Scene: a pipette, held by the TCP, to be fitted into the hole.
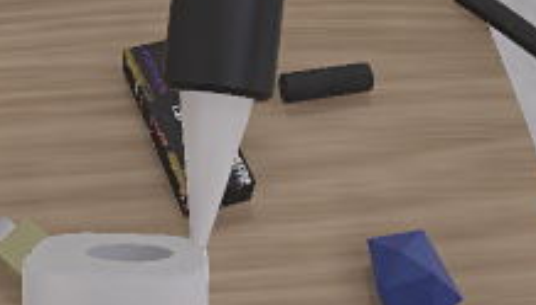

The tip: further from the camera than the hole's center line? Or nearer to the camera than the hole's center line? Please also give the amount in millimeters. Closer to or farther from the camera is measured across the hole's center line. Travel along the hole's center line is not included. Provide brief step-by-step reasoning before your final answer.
Tip at [198, 244], hole at [129, 252]
Gap along the axis ≈ 0.2 mm
Pushed straight in, it lands at [198, 246]
Its miss has a component of 8.0 px further from the camera
Scale that way ≈ 1.35 px/mm
Offset = 8.0 / 1.35 = 5.9 mm
Final answer: 5.9 mm further
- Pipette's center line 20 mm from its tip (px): [215, 109]
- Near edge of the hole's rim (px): [127, 261]
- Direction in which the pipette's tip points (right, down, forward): [-0.11, 0.98, 0.16]
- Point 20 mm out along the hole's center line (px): [132, 108]
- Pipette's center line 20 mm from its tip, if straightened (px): [202, 108]
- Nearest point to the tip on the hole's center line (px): [129, 250]
